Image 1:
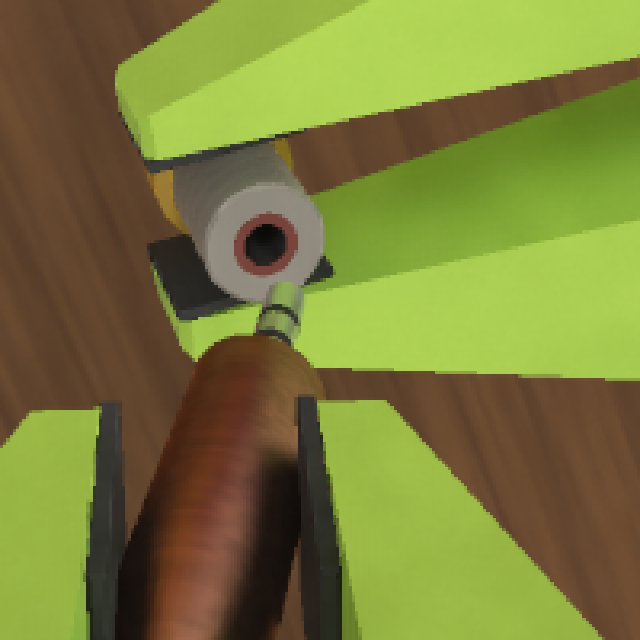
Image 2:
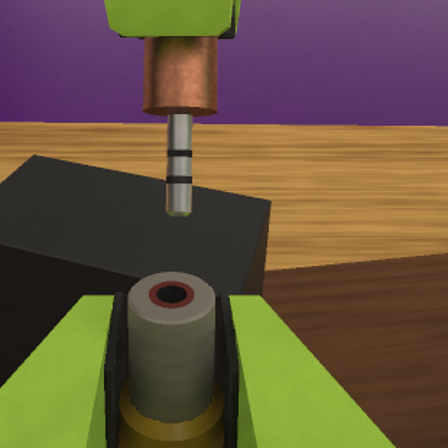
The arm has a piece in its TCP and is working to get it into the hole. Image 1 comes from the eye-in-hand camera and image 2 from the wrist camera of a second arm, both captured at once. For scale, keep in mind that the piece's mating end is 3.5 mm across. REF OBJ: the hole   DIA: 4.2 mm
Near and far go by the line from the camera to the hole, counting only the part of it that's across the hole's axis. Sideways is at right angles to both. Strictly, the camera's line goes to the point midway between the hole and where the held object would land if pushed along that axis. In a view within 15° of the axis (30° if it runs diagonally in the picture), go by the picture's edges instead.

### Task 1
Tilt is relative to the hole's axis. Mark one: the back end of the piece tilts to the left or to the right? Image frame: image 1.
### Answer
left

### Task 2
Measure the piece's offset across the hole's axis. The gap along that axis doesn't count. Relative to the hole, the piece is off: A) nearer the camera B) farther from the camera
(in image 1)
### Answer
A

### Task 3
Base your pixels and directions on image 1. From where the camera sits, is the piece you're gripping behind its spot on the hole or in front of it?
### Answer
In front

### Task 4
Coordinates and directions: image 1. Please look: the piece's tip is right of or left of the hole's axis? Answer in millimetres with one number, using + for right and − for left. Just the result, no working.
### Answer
-0.6

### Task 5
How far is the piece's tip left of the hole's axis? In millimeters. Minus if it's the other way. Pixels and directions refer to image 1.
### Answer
0.6
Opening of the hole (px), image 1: (265, 244)
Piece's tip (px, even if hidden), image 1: (287, 296)
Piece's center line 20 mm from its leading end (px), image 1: (243, 445)
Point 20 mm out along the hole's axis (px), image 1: (331, 357)
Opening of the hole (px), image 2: (171, 294)
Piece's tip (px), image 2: (178, 215)
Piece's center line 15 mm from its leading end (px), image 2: (180, 104)
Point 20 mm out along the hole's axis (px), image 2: (171, 155)
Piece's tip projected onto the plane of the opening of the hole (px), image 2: (178, 290)
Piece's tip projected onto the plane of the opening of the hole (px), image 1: (254, 238)

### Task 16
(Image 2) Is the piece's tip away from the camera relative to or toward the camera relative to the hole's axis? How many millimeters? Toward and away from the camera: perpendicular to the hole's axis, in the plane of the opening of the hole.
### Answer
1.0 mm away

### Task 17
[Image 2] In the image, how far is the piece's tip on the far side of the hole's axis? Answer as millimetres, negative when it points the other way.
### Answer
1.0
